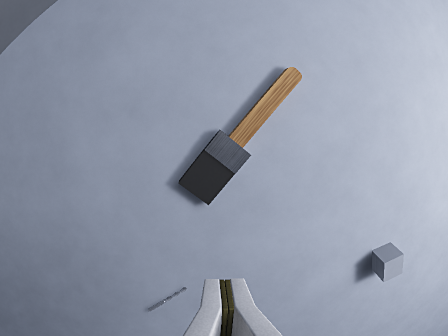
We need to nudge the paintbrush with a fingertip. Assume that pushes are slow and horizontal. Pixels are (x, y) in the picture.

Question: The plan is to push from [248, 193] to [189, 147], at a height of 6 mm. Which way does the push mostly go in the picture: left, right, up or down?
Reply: left

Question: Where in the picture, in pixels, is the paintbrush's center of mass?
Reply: [235, 141]

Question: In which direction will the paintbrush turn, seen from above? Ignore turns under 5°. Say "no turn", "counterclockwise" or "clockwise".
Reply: clockwise
